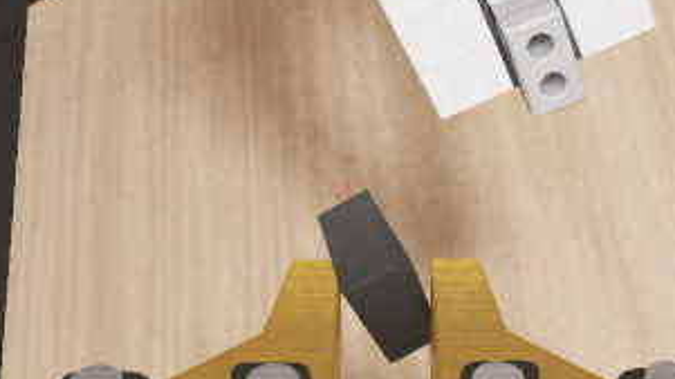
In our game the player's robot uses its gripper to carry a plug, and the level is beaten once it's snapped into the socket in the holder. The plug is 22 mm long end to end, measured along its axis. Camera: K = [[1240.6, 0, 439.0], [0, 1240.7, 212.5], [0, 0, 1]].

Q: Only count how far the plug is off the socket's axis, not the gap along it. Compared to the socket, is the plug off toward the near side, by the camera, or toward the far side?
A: Toward the far side, 7.0 mm.

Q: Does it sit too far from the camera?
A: Yes.

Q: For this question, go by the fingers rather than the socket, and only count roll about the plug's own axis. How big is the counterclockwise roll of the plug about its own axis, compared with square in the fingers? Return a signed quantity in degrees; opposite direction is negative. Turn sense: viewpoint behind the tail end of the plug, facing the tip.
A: 26.4

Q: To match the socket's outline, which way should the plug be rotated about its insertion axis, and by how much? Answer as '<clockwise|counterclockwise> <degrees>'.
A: clockwise 6.3

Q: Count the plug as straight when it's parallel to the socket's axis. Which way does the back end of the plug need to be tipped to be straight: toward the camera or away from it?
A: The back end needs to be tipped toward the camera.

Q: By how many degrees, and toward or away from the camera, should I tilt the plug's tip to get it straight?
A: 3.7 degrees, away from the camera.
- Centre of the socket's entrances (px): (547, 67)
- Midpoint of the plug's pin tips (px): (352, 202)
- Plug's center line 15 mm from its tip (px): (379, 277)
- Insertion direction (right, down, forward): [-0.16, -0.51, 0.85]
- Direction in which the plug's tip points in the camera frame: [-0.25, -0.53, 0.81]

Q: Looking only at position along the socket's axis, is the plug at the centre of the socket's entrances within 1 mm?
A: Yes
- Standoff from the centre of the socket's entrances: 1.0 mm
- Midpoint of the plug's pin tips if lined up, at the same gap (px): (549, 70)
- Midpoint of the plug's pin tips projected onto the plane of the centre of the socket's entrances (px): (351, 197)
